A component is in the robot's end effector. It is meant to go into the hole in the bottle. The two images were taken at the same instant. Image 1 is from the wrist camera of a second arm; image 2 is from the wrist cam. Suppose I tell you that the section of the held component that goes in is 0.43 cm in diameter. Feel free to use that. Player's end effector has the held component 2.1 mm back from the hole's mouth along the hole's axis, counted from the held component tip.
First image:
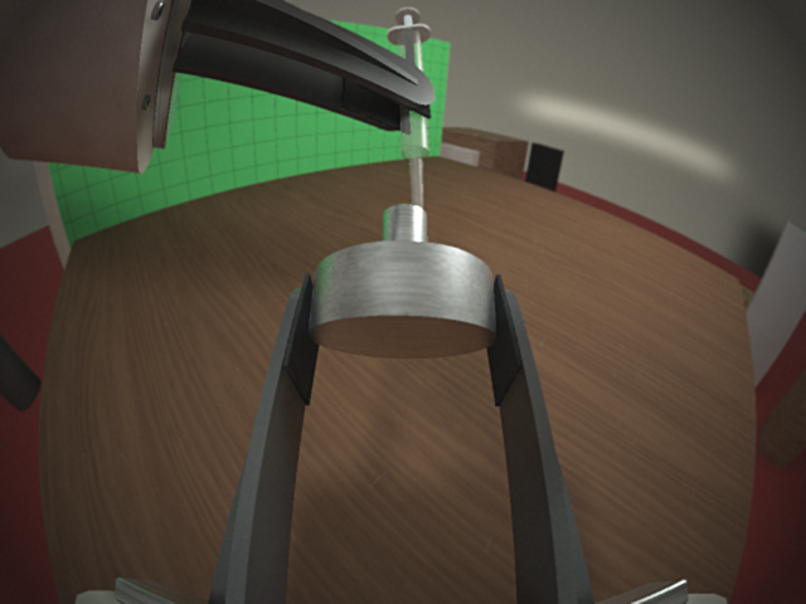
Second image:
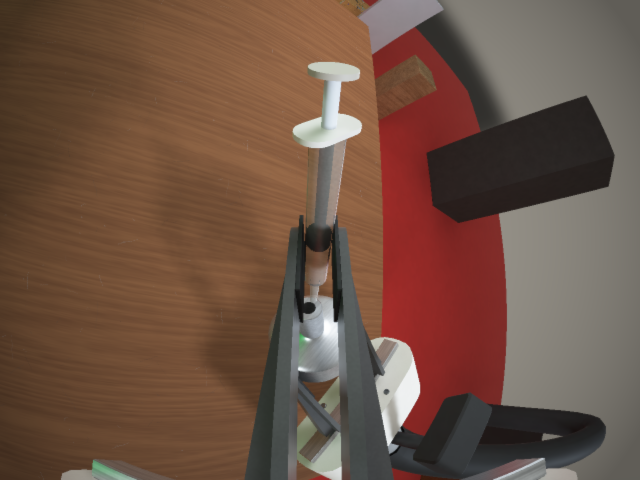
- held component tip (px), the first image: (418, 210)
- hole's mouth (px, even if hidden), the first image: (404, 215)
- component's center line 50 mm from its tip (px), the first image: (412, 93)
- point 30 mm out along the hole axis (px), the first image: (406, 147)
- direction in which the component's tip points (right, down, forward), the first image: [0.02, 0.99, -0.15]
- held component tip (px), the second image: (313, 299)
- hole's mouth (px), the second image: (308, 307)
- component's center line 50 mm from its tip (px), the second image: (319, 232)
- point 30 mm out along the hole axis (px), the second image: (301, 266)
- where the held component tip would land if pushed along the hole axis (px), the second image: (313, 302)
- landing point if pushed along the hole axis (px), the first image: (418, 216)
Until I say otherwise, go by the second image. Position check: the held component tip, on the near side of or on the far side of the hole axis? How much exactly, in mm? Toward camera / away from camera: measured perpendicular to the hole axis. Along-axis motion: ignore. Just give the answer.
far side, 2.8 mm
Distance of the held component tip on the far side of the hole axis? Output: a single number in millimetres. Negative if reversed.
+2.8
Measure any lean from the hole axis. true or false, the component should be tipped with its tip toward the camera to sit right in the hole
true
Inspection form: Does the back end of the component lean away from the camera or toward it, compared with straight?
The back end leans 9.6° toward the camera.
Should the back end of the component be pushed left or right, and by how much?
Left, 5.8°
